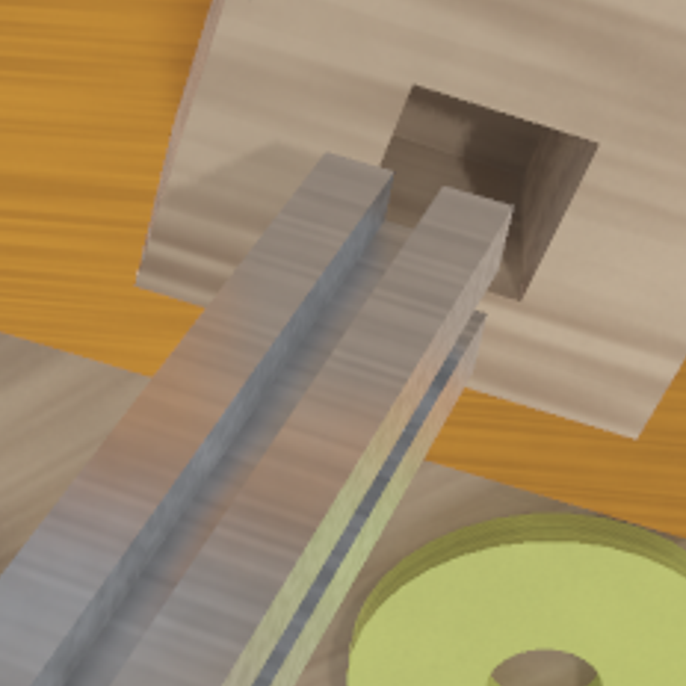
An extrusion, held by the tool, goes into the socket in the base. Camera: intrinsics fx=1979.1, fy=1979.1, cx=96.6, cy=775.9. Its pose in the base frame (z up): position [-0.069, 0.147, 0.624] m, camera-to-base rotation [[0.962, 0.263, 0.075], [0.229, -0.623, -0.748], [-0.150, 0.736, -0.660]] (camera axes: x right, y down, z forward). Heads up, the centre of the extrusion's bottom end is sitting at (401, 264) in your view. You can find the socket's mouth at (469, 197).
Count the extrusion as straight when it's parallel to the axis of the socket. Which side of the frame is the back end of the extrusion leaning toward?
Left
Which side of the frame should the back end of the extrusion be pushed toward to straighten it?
Right
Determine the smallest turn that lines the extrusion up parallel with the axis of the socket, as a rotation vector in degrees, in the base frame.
[-1, 16, 0]
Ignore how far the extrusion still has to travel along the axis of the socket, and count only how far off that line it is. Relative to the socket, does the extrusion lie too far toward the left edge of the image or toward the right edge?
It lies too far toward the left edge.
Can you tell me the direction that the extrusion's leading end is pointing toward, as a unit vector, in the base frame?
[0.28, 0.03, -0.96]
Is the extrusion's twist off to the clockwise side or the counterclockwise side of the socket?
counterclockwise
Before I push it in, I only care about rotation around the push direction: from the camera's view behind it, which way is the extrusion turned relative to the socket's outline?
Counterclockwise
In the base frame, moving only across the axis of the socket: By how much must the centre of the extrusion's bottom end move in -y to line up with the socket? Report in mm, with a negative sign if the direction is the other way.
-0.5
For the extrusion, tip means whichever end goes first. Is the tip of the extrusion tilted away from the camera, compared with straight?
Yes
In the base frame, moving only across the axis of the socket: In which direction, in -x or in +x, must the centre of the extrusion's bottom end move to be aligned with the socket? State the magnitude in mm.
+x, 5.1 mm
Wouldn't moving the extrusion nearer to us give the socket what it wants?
No
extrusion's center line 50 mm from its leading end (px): (143, 654)
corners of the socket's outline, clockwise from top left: (413, 83), (600, 143), (520, 301), (345, 247)
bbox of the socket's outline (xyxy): [345, 83, 600, 301]
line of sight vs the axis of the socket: 31°
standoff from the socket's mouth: 11.7 mm
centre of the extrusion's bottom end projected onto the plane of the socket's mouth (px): (408, 184)
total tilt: 16°
